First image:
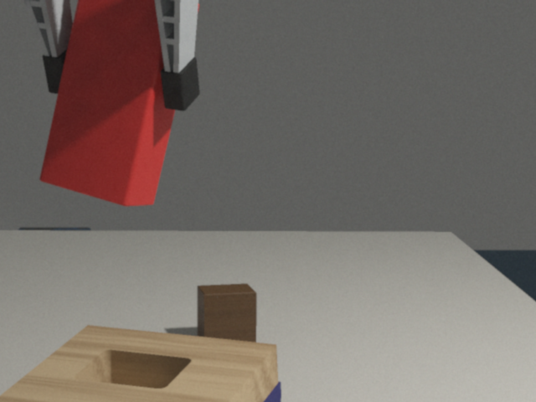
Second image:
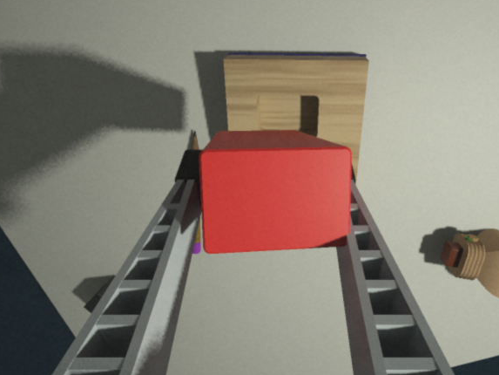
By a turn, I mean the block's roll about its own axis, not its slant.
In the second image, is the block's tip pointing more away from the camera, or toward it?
away

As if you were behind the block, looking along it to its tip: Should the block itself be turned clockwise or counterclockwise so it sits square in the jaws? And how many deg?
0°
